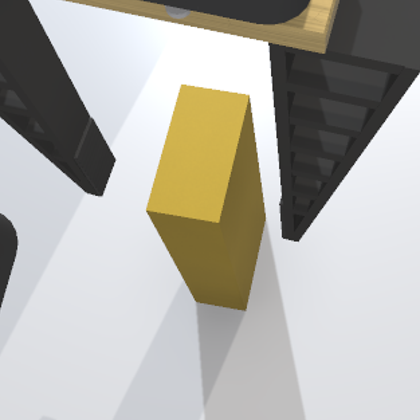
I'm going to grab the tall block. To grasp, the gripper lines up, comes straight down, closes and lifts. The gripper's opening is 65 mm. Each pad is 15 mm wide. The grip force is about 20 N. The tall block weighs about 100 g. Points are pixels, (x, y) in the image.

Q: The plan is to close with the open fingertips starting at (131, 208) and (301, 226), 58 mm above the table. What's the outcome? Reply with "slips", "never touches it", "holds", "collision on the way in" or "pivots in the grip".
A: holds
